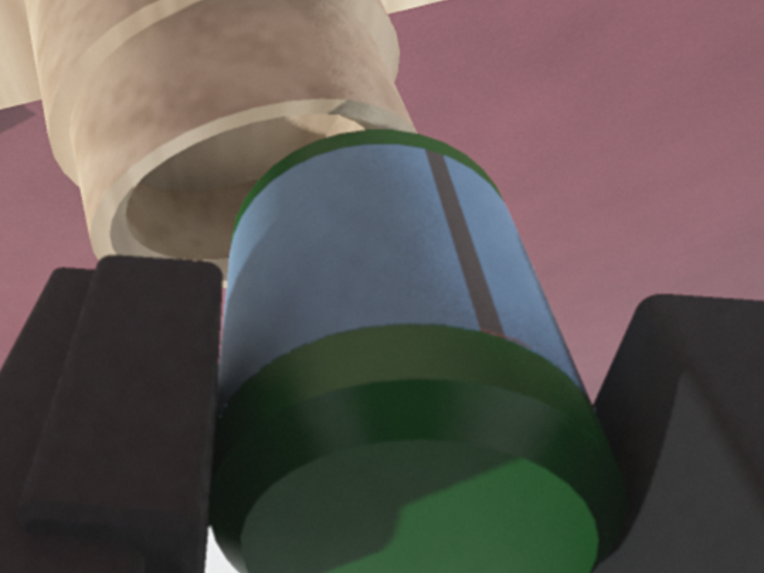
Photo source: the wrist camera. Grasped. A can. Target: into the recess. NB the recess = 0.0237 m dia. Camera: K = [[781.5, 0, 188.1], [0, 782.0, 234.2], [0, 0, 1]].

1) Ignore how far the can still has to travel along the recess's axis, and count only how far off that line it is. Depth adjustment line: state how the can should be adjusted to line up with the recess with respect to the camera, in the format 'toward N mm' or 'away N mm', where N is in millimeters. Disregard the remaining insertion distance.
away 1 mm
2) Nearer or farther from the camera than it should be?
nearer
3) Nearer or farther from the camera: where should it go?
farther
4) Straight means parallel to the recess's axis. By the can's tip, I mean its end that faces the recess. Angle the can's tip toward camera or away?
toward
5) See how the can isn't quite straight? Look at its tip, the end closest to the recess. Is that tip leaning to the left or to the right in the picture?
Right
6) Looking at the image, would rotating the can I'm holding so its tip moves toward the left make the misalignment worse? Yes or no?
No
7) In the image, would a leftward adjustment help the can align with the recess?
Yes
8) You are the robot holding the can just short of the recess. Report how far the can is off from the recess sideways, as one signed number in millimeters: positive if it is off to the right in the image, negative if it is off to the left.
+8 mm
